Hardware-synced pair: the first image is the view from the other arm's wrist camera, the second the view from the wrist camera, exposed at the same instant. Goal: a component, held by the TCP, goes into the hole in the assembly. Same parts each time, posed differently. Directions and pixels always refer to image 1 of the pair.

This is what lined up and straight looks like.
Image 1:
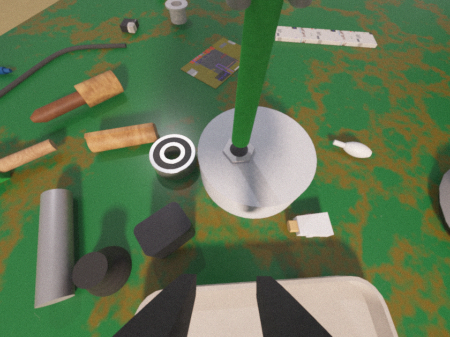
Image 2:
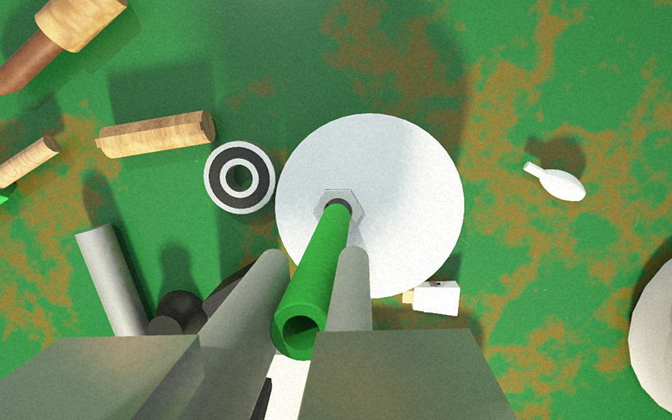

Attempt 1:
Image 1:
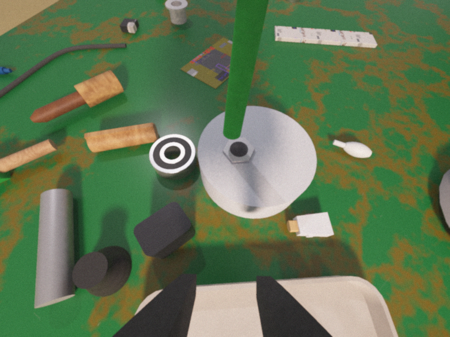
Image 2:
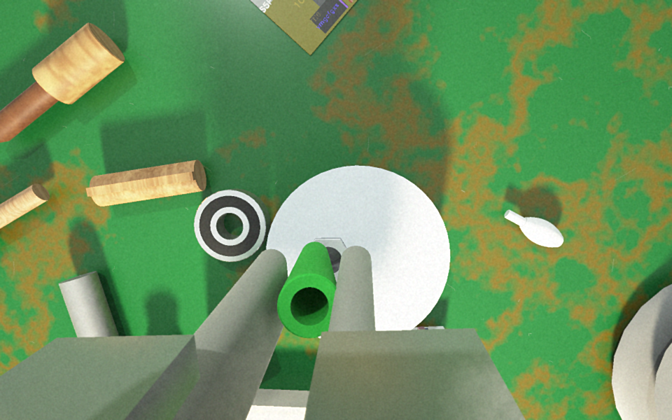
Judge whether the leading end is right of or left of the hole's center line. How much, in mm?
left, 7 mm

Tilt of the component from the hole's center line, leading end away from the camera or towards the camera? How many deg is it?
towards, 8 deg

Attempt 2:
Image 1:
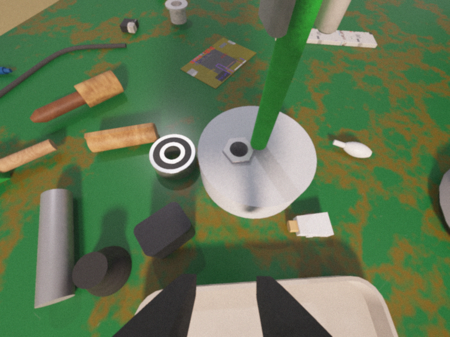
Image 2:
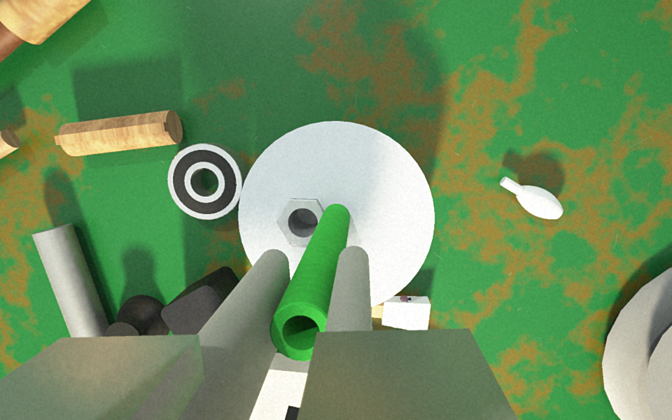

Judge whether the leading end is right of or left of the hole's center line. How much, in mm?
right, 13 mm

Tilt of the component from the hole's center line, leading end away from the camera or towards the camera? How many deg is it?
0 deg

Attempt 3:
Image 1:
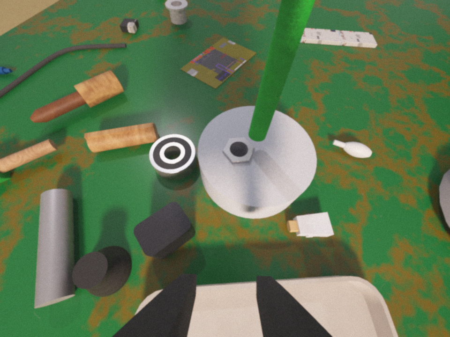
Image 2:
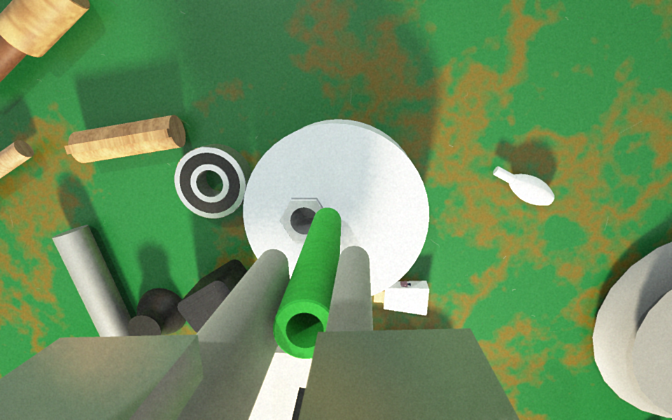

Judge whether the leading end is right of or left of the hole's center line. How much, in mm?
right, 10 mm

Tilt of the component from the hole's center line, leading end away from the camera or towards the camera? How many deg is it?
towards, 7 deg

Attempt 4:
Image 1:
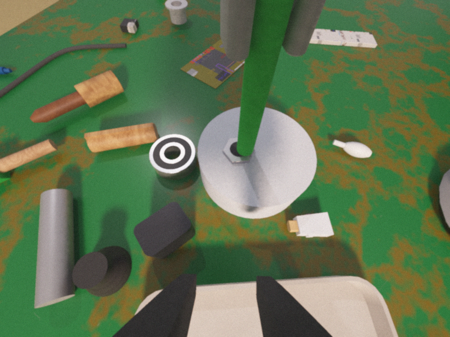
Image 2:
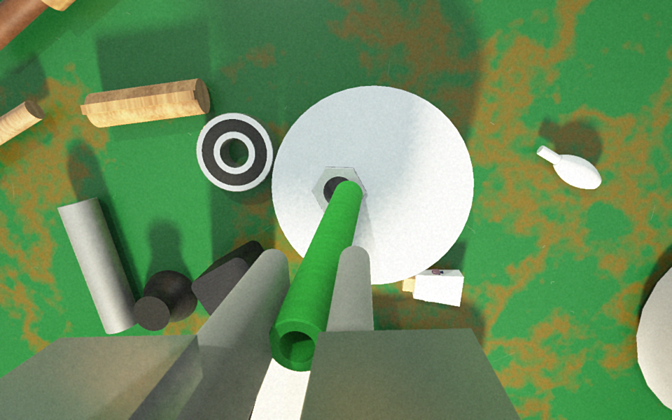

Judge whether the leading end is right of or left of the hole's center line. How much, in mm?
right, 4 mm

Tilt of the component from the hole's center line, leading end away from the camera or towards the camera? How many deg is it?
away, 7 deg

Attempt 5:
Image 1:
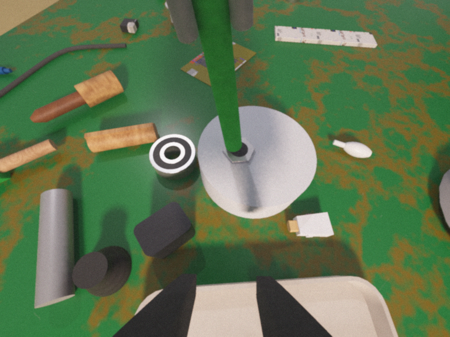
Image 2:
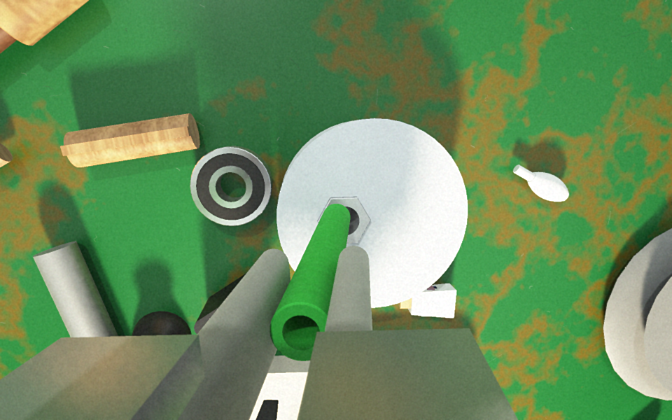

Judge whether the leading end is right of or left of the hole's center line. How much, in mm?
left, 4 mm

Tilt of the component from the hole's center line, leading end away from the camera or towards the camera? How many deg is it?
away, 2 deg
